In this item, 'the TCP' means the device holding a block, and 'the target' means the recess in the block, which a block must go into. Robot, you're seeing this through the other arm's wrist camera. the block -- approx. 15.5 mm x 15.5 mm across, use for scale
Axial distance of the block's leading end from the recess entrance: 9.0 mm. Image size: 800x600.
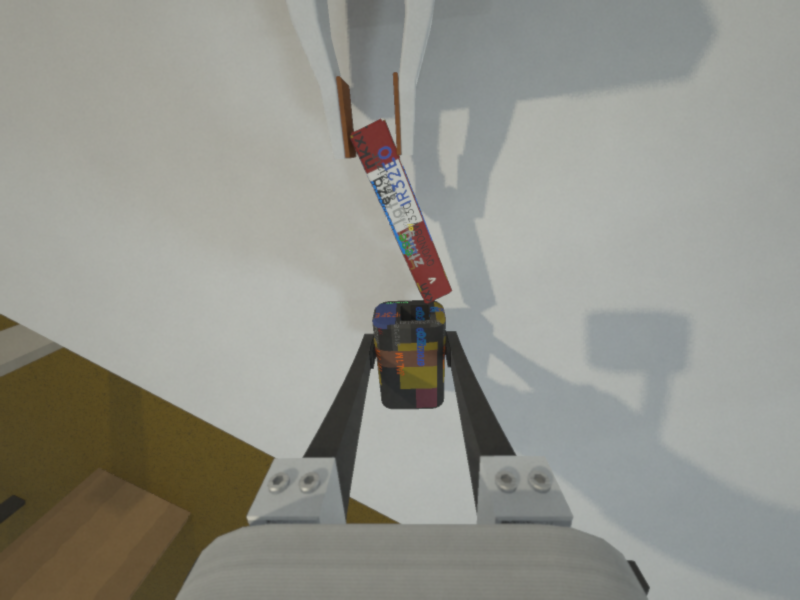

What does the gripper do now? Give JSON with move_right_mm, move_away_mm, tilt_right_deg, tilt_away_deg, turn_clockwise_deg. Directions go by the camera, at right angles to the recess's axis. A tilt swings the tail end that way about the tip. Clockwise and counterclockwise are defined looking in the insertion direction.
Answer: {"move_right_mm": -11.3, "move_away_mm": -4.9, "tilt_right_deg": 20, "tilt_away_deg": 1, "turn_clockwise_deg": 11}
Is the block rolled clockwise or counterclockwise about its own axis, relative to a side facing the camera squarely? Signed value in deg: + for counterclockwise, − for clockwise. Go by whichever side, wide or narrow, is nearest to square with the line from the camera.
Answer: 5
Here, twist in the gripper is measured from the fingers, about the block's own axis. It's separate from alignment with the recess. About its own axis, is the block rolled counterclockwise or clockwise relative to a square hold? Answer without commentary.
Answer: Counterclockwise
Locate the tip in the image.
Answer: x=436, y=293
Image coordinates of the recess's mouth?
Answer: x=415, y=312
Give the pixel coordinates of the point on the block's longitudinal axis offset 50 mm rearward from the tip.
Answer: x=398, y=204
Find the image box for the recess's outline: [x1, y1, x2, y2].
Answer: [399, 304, 431, 321]
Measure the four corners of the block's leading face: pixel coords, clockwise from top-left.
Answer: x=421, y=293, x=444, y=283, x=451, y=292, x=427, y=303
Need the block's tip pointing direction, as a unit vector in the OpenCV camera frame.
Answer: [0.40, 0.81, 0.44]
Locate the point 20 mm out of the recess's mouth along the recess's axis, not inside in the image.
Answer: x=413, y=278
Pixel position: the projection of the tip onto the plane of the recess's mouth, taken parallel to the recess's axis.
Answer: x=435, y=307
